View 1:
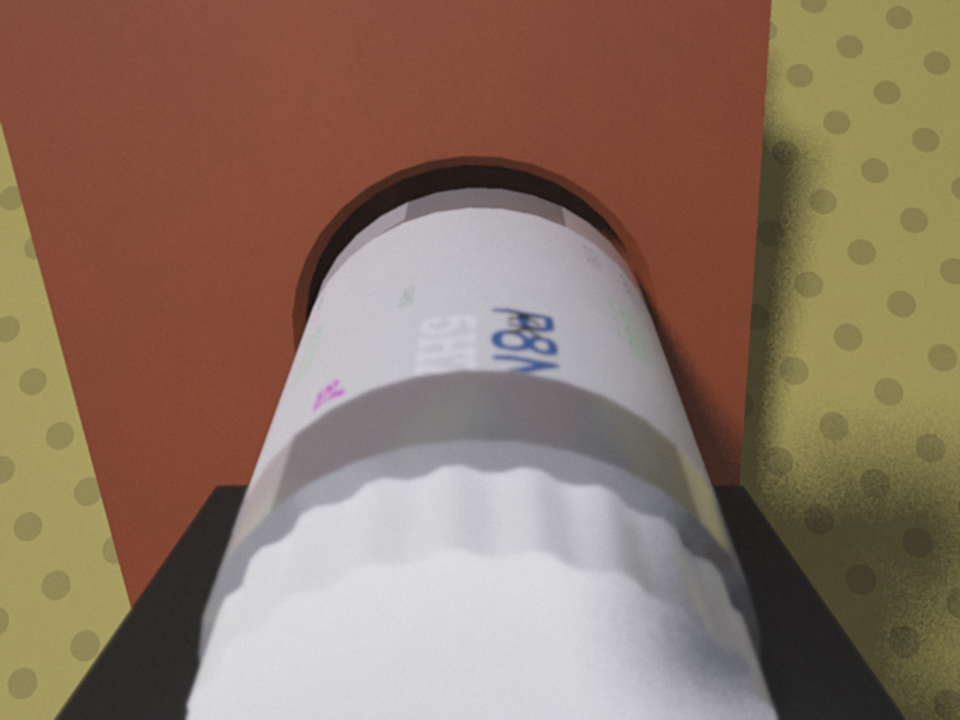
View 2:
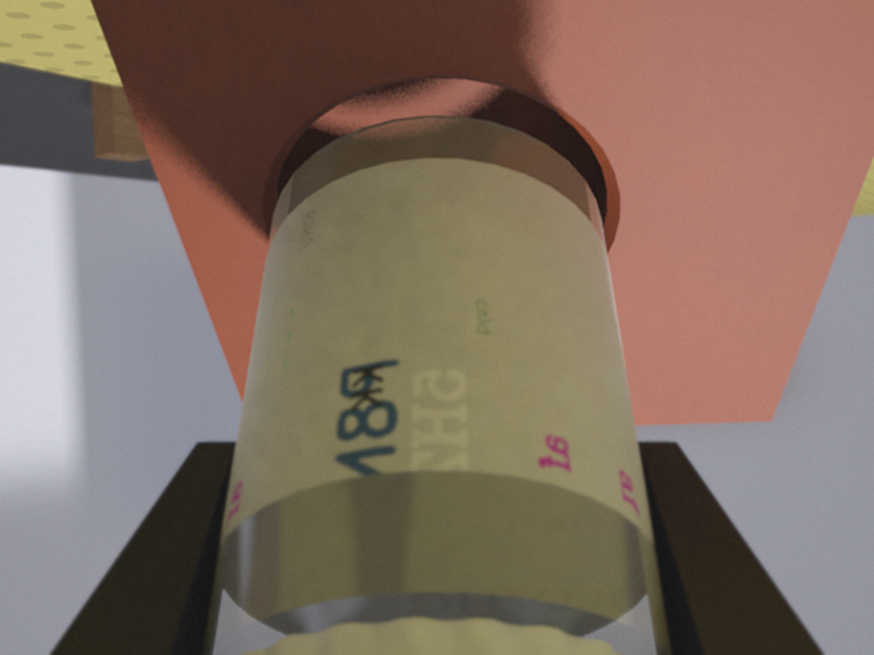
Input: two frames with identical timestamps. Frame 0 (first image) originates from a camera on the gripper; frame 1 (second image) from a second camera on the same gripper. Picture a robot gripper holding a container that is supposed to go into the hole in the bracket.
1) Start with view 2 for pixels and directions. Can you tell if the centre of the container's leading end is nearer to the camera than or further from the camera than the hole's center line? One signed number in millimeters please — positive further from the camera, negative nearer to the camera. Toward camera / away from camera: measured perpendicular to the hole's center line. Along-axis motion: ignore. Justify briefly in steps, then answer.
View 2: leading end at (436, 240), hole at (441, 225)
View 1: leading end at (480, 347), hole at (475, 335)
Let g be the gap along the axis, d the offset away from view 2's camera, and s the offset to the right in view 2
s ≈ -0.8 mm
In view 2 it looks 2.6 mm out along the axis: 0.7 g + 0.72 d = 2.6
In view 1 it looks 2.0 mm out along the axis: 0.43 g - 0.9 d + 0.01 s = 2.0
Solving: g = 4.0 mm, d = -0.3 mm
Final answer: -0.3
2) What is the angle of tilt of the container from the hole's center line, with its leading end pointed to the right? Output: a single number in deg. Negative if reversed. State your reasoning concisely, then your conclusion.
Leading end at (436, 240)
50 mm back along its center line: (436, 493)
If it were straight, that would be at (436, 493)
The difference has a component of 0.9 px to the right
At about 7.15 px/mm, that's 0.9 / 7.15 = 0.1 mm
Its tail end leans asin(0.1 / 50) = 0° that way
Final answer: 0
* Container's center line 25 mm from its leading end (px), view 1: (480, 421)
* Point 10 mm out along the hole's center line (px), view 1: (475, 361)
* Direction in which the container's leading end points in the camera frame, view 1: [0.00, -0.45, 0.89]
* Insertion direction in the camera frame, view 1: [0.00, -0.45, 0.89]
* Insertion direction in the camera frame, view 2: [0.00, -0.77, 0.64]
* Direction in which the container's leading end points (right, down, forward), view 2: [0.00, -0.77, 0.64]
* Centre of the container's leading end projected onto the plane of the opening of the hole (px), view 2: (436, 223)
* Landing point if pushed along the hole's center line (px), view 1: (480, 336)
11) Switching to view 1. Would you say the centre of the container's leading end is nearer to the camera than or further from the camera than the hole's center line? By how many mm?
Further, 0.3 mm
